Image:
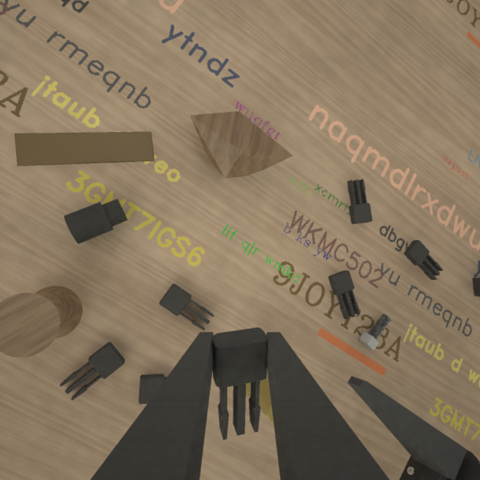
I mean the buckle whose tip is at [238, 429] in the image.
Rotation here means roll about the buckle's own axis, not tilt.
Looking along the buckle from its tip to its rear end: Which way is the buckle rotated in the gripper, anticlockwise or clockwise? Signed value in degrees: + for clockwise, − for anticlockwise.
17
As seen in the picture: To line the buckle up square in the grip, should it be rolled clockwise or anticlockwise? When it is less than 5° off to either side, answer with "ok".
clockwise
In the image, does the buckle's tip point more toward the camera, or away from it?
away
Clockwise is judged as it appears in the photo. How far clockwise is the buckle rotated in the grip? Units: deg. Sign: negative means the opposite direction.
-17
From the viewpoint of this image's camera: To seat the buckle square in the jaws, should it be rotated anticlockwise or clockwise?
clockwise
